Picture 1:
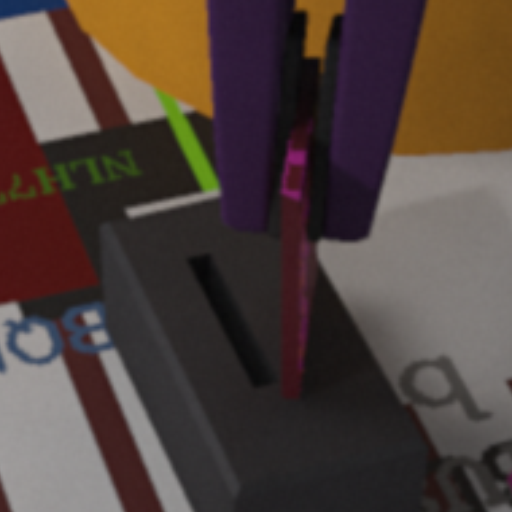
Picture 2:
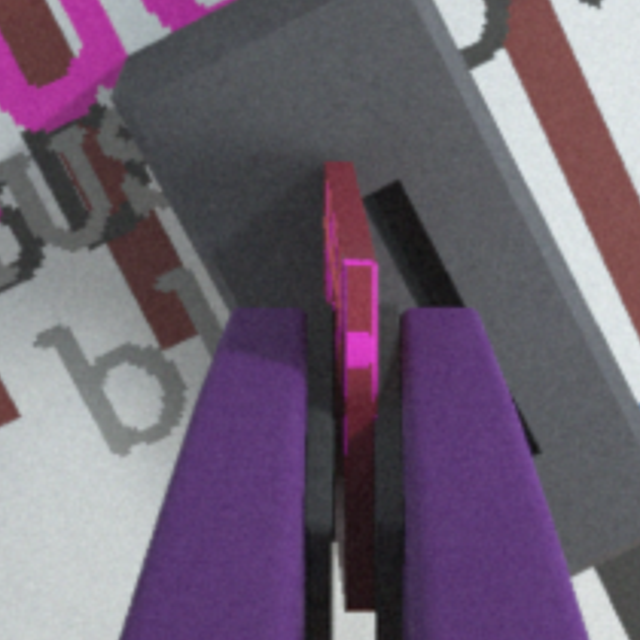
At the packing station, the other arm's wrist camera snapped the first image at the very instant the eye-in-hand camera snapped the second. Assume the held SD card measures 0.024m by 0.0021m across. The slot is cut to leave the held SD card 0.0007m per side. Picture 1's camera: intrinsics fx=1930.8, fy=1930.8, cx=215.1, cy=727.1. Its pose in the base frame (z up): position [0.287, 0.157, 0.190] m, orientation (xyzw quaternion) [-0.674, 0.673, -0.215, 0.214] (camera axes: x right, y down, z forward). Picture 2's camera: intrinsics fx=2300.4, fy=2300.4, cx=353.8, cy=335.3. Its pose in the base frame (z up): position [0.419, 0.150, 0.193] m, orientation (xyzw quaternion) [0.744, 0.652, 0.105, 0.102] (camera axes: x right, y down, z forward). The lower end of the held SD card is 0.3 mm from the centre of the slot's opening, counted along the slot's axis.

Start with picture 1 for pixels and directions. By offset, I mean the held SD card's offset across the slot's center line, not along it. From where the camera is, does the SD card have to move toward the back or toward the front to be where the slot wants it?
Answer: back
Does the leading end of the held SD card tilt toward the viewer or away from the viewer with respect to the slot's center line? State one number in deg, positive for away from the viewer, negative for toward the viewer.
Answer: +1
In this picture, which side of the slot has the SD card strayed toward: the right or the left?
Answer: It has strayed toward the right.
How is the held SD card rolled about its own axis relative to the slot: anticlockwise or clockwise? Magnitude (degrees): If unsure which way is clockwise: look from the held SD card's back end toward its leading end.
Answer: Clockwise, 27°
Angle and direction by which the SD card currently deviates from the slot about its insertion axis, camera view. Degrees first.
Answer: 27° clockwise
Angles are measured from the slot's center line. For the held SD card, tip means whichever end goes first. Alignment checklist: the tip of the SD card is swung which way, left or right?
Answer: right
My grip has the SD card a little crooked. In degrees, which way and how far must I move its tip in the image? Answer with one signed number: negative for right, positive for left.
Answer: 2°
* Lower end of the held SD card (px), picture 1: (300, 331)
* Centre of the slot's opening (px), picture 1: (231, 318)
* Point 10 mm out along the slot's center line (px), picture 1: (231, 257)
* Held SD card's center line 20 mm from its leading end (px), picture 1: (301, 205)
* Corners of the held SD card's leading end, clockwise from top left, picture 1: (301, 265), (317, 266), (298, 400), (281, 399)
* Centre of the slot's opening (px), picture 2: (452, 328)
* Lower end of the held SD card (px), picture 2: (338, 311)
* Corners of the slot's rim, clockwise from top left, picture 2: (359, 198), (399, 178), (542, 452), (504, 471)
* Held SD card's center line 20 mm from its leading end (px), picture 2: (351, 387)
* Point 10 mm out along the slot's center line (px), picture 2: (461, 366)
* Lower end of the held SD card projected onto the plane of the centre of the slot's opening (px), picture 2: (338, 310)
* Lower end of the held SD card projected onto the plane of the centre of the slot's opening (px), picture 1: (300, 333)
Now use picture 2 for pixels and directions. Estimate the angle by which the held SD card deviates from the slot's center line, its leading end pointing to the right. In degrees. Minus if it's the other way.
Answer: -2
